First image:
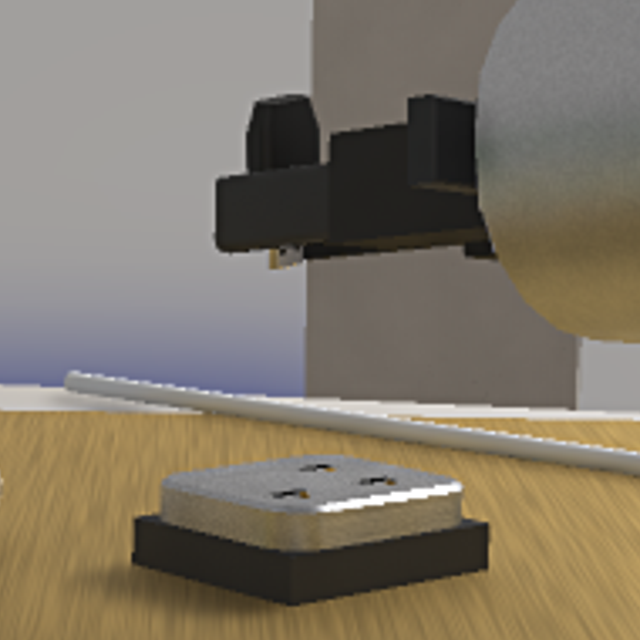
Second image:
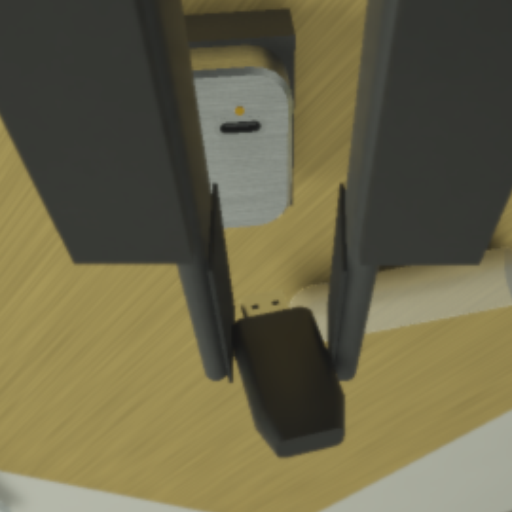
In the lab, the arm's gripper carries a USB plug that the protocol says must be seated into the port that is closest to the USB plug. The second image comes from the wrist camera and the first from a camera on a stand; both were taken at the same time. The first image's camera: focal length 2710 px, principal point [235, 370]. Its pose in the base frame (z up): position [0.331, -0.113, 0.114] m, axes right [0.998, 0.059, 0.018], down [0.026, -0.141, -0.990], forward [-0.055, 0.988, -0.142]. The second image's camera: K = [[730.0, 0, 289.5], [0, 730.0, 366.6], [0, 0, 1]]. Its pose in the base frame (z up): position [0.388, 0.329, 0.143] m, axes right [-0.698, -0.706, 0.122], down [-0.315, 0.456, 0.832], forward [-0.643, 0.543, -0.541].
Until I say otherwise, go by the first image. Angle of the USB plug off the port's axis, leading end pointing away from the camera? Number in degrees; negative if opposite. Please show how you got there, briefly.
If it were straight, the USB plug would be seen about 84° from end-on
It's seen about 75° from end-on
Its back end leans 84 - 75 = 9° toward the camera, so its leading end points away from the camera
Final answer: 9

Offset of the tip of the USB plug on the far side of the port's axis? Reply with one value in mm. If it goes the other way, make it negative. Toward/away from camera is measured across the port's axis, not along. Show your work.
The first image: leading end at [286, 266], port at [289, 493]
The second image: leading end at [261, 296], port at [240, 127]
Let g be the gap along the axis, d the offset away from the first image's camera, and s the offset to the right in the first image
s ≈ -1.5 mm
In the first image it looks 43.0 mm out along the axis: 0.98 g + 0.19 d = 43.0
In the second image it looks -0.2 mm across the axis (right is positive): -0.72 d - 0.69 s = -0.2
Solving: g = 43.5 mm, d = 1.7 mm
Final answer: 1.7

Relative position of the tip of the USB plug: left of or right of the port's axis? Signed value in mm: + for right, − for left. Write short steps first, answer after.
Leading end at [286, 266], port at [289, 493]
Gap along the axis ≈ 43.5 mm
Pushed straight in, it lands at [281, 491]
Its miss has a component of 7.7 px left
Scale that way ≈ 5.23 px/mm
Offset = 7.7 / 5.23 = 1.5 mm
Final answer: -1.5

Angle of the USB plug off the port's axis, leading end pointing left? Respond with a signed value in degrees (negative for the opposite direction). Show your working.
Leading end at [286, 266]
30 mm back along its center line: [282, 110]
If it were straight, that would be at [289, 107]
The difference has a component of 7.0 px left
At about 5.35 px/mm, that's 7.0 / 5.35 = 1.3 mm
Its back end leans asin(1.3 / 30) = 2° that way, so its leading end points right
Final answer: -2
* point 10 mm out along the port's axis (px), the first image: [290, 441]
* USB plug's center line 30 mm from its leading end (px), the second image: [306, 432]
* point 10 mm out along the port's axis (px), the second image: [244, 159]
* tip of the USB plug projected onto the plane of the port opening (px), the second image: [240, 136]
